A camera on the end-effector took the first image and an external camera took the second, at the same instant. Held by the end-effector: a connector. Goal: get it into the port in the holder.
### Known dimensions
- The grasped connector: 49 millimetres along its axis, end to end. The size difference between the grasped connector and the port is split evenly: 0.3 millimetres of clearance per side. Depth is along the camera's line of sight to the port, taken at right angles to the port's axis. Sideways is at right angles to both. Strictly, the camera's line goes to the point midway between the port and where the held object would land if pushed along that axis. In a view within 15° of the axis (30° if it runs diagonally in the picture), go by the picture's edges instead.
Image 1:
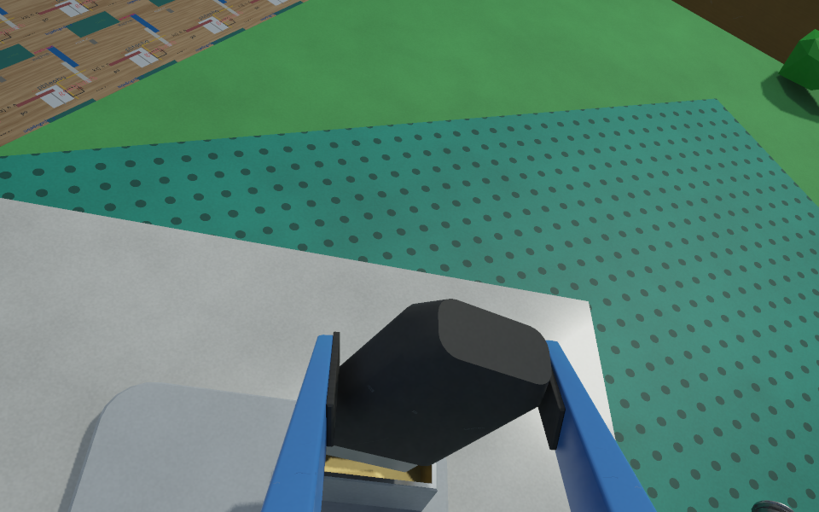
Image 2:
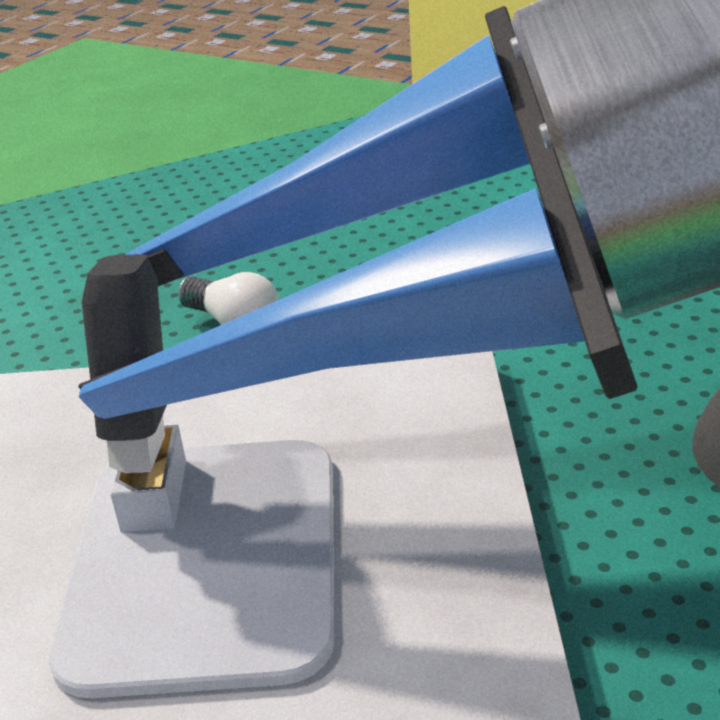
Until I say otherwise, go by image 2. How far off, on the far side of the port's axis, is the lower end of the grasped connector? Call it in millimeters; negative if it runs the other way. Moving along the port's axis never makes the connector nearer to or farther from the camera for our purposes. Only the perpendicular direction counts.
-5.9
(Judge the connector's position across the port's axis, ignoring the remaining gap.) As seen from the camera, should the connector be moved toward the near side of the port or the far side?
far
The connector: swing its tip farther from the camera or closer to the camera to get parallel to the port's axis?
farther
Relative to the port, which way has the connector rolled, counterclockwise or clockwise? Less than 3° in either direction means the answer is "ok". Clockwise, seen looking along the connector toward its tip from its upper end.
ok
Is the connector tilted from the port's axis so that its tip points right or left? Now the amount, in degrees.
7.3° left
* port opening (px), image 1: (379,453)
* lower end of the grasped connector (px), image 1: (357,437)
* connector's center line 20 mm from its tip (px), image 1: (405,404)
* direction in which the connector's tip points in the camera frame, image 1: [-0.52, 0.51, 0.69]
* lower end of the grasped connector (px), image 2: (137,454)
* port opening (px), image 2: (145,457)
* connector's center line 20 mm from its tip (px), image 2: (129,379)
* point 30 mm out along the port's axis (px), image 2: (123,362)
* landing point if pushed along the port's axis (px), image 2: (141,472)
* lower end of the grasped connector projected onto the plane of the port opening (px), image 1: (352,449)
